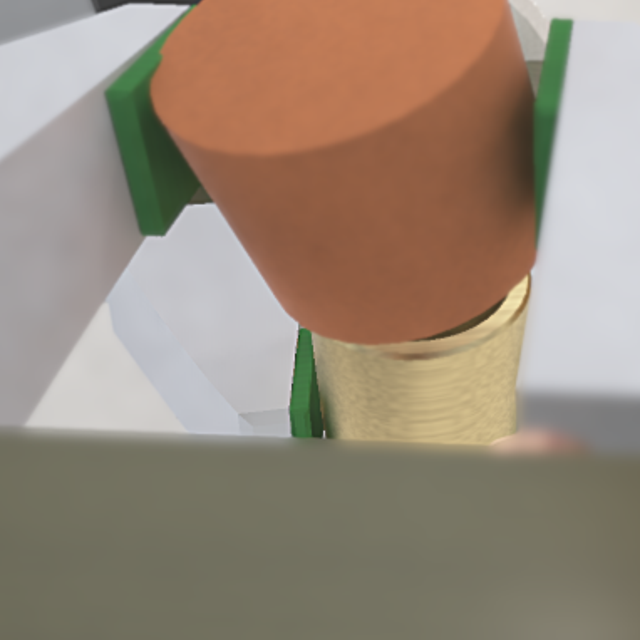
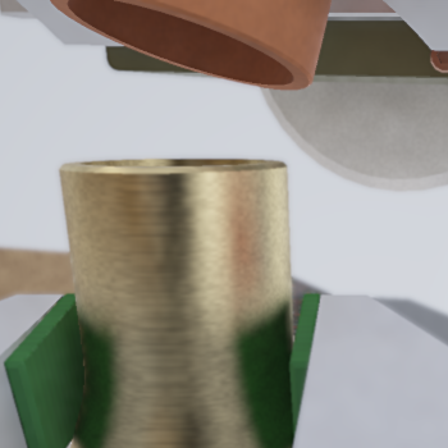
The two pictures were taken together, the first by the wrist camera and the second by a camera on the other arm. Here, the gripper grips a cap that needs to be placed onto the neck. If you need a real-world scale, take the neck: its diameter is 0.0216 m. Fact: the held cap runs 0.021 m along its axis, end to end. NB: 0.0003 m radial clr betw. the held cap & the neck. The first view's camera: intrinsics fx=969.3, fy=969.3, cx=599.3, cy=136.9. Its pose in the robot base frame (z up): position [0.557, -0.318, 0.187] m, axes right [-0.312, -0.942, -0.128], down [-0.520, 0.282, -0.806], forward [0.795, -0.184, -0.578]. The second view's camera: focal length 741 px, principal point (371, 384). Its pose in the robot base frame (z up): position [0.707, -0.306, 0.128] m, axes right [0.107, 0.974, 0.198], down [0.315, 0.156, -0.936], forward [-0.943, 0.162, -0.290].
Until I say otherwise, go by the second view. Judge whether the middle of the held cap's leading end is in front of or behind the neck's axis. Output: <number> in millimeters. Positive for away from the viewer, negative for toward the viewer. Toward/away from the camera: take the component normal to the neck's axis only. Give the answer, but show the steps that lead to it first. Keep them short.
The second view: leading end at (185, 46), neck at (176, 162)
The first view: leading end at (414, 220), neck at (421, 278)
Let g be the gap along the axis, d the offset away from the second view's camera, and s the offset to the right in the second view
s ≈ 1.7 mm
In the second view it looks 11.0 mm out along the axis: 1.0 g + 0.04 d = 11.0
In the first view it looks 5.0 mm out along the axis: 0.77 g - 0.61 d - 0.16 s = 5.0
Solving: g = 10.8 mm, d = 5.0 mm
Final answer: +5.0

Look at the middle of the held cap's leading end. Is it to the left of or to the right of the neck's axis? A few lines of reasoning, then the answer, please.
Leading end at (185, 46), neck at (176, 162)
Gap along the axis ≈ 10.8 mm
Pushed straight on, it lands at (194, 159)
Its miss has a component of 17.4 px to the right
Scale that way ≈ 10.2 px/mm
Offset = 17.4 / 10.2 = 1.7 mm
Final answer: Right

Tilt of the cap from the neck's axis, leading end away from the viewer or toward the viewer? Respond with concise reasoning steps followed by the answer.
If it were straight, the cap would be seen about 95° from end-on
It's seen about 101° from end-on
Its tail end leans 101 - 95 = 6° away from the viewer, so its leading end points toward the viewer
Final answer: Toward

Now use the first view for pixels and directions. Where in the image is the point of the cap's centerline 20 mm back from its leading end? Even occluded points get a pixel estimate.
(334, 40)

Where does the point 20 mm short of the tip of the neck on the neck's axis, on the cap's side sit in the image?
(412, 98)

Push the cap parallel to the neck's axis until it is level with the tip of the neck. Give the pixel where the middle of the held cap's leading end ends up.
(419, 314)
